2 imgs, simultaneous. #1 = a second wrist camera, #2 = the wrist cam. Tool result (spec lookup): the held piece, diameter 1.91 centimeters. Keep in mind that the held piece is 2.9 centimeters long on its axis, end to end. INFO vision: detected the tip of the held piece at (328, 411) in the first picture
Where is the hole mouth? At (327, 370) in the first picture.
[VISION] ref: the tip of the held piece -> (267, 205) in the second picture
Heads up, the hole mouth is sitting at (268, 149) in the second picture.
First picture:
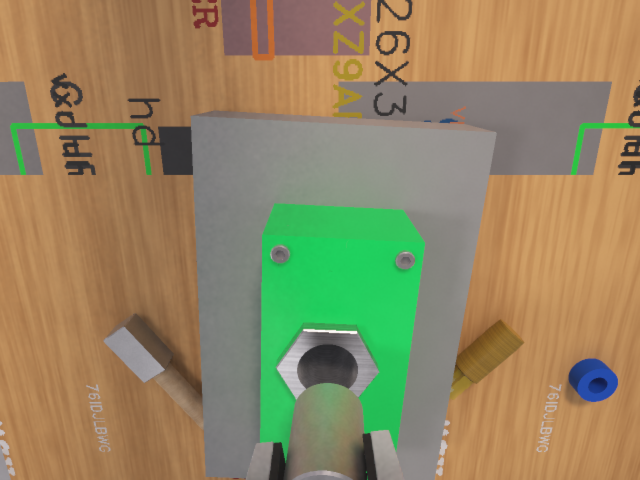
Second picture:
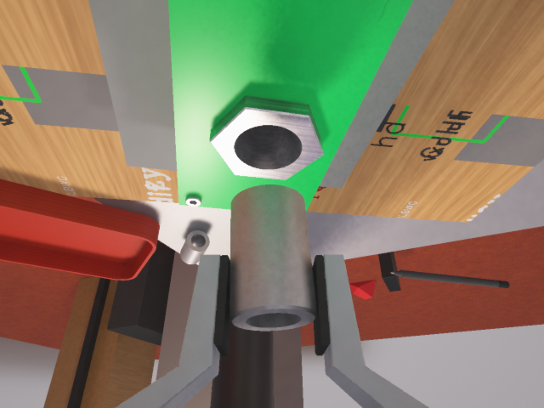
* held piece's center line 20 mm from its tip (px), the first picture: (325, 471)
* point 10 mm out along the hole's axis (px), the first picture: (328, 391)
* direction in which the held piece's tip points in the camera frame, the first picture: [0.05, -0.33, 0.94]
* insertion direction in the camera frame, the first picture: [0.00, -0.33, 0.94]
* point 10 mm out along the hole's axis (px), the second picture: (267, 177)
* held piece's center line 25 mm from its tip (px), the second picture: (272, 301)
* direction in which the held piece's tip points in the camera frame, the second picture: [-0.05, -0.85, 0.53]
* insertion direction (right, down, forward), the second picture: [0.00, -0.85, 0.53]
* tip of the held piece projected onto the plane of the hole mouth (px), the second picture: (268, 149)
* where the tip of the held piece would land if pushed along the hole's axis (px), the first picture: (327, 370)
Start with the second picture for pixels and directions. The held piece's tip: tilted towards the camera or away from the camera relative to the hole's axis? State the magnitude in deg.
0°
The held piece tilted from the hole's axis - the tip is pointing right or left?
left
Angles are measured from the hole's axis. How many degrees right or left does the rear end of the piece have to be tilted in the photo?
3° left.
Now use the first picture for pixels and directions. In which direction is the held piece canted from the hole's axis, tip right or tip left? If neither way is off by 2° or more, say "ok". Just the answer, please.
right
